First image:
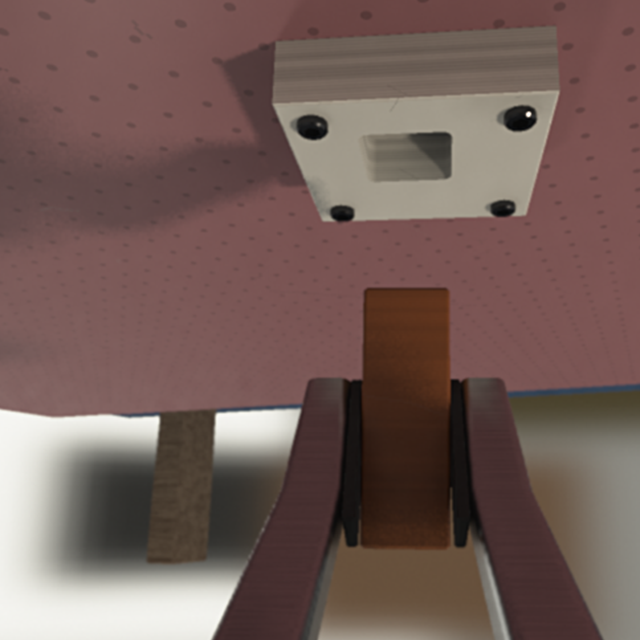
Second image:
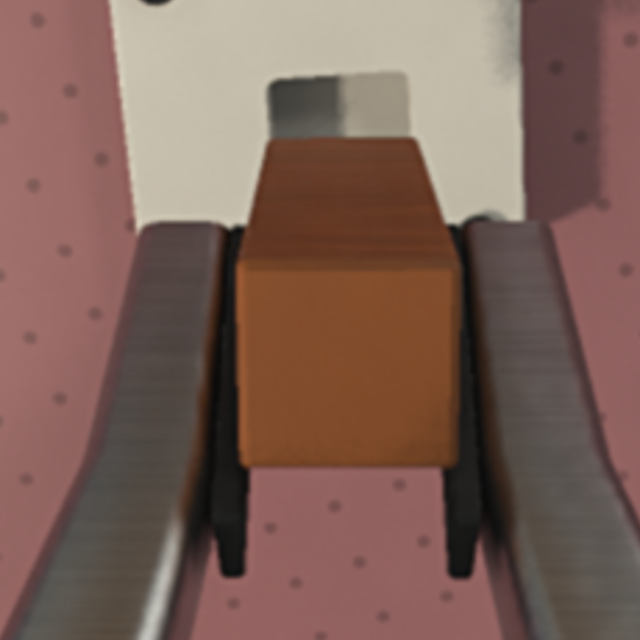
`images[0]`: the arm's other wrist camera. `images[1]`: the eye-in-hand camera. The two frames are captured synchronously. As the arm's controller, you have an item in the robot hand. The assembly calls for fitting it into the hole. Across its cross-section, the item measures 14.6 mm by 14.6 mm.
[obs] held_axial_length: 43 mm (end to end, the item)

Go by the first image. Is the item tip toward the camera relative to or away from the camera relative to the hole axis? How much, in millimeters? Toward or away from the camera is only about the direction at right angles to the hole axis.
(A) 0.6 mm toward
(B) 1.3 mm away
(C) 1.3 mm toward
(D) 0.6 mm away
B

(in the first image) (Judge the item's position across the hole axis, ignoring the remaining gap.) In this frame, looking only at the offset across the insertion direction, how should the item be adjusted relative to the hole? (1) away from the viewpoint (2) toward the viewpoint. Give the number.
2

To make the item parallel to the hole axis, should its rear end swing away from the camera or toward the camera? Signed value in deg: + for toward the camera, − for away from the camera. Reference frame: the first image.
6

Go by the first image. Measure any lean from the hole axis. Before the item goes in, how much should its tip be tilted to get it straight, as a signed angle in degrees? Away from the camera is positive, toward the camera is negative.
+6°

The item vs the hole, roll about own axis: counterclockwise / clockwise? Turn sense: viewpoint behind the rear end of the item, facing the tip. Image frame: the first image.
Clockwise

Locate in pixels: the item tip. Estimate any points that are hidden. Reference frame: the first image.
(406, 296)

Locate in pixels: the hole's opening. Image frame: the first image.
(407, 158)

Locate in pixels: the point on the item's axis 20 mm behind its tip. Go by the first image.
(405, 408)

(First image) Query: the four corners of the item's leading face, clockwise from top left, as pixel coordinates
(367, 287), (446, 287), (442, 304), (371, 304)

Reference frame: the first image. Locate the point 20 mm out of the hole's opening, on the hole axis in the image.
(406, 259)

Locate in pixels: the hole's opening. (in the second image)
(341, 144)

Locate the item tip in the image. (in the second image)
(342, 210)

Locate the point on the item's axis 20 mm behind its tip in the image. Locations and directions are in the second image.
(344, 269)

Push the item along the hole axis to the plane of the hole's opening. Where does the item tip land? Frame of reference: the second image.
(341, 134)

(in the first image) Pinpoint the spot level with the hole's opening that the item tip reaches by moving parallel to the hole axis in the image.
(407, 162)

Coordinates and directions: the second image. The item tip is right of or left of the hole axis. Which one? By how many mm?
0.0 mm
